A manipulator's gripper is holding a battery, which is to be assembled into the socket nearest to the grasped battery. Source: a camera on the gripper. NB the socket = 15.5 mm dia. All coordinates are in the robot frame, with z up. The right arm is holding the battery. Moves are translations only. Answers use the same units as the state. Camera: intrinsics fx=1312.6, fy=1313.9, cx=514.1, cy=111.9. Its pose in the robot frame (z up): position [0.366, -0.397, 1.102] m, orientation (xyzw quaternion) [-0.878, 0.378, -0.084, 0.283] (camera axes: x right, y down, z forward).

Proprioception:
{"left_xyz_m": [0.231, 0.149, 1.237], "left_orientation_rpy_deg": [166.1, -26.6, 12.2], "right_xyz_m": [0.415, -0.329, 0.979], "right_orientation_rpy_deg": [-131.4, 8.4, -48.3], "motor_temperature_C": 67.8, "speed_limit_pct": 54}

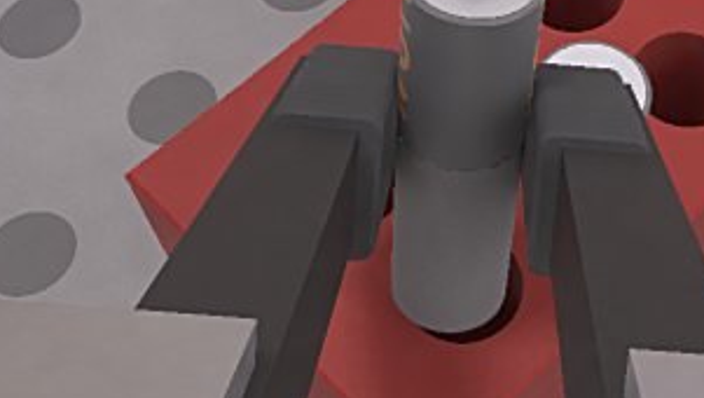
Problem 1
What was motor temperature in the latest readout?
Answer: 67.8 C
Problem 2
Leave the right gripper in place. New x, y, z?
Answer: [0.415, -0.329, 0.979]
